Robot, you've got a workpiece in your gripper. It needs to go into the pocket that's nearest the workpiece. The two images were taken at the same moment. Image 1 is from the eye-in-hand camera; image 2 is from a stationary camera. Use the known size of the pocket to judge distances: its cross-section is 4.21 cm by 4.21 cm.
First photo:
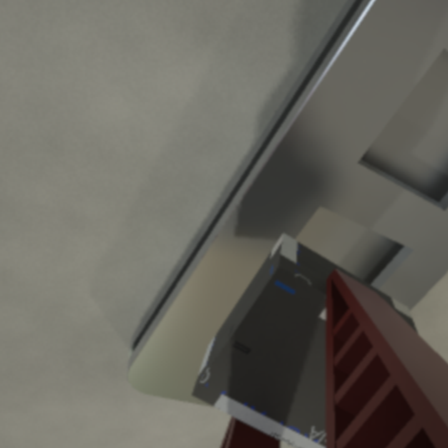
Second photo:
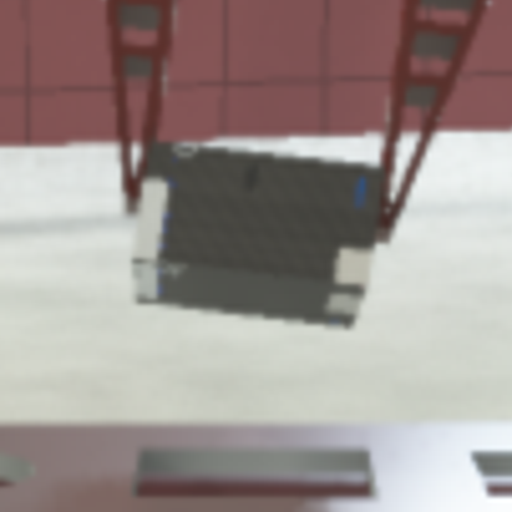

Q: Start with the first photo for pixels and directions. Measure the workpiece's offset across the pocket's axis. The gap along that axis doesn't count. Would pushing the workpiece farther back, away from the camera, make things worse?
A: No
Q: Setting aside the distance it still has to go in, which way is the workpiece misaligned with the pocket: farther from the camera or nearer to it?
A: Nearer
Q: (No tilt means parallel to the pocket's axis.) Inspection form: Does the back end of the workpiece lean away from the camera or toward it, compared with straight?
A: The back end leans 20° toward the camera.
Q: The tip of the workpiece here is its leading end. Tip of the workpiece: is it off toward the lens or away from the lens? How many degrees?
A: Away from the lens, 20°
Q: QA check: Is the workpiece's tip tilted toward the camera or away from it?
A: The tip is tilted 20° away from the camera.
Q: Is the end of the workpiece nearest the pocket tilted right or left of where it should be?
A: right
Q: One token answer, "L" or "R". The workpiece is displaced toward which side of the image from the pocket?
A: L
